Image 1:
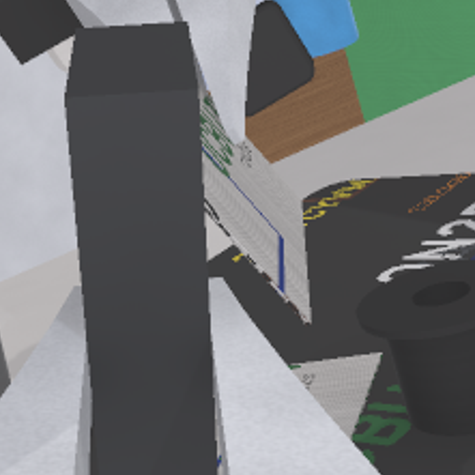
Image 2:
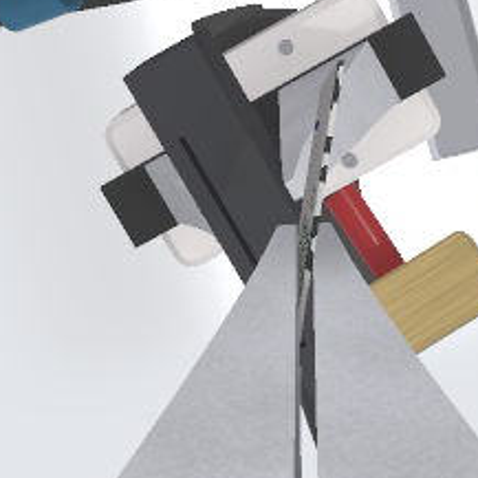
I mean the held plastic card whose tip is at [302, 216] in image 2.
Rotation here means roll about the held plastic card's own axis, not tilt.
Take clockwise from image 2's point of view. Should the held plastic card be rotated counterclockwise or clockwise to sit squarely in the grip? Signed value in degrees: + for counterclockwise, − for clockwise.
12
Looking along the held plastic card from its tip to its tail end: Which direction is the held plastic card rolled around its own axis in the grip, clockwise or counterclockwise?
counterclockwise
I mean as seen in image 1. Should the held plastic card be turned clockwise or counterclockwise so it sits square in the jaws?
clockwise
